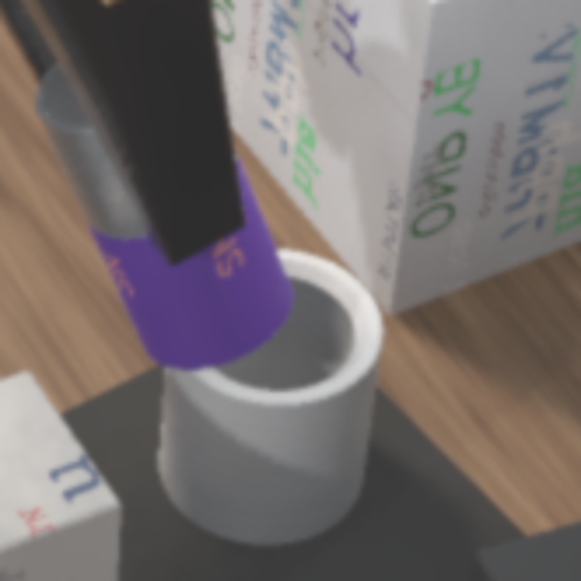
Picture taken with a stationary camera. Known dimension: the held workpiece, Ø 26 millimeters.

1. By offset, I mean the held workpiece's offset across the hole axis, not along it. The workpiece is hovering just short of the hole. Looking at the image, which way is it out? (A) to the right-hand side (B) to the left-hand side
B

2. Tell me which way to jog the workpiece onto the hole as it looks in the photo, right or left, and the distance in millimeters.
Right, 9 millimeters

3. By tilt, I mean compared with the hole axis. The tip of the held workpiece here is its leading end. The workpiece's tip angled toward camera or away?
toward
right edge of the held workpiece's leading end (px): x=294, y=300
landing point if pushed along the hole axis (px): x=216, y=339
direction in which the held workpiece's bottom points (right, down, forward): [0.36, 0.69, 0.63]
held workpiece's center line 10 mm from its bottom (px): x=198, y=271
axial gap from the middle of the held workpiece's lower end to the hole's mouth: 5 mm

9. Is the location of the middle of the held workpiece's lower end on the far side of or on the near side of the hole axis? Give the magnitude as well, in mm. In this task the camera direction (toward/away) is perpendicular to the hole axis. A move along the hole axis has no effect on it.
near side, 5 mm

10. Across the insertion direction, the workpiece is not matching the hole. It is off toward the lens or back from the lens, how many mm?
Toward the lens, 5 mm.
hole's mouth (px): x=275, y=323
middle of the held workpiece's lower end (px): x=218, y=318
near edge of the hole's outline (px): x=270, y=382
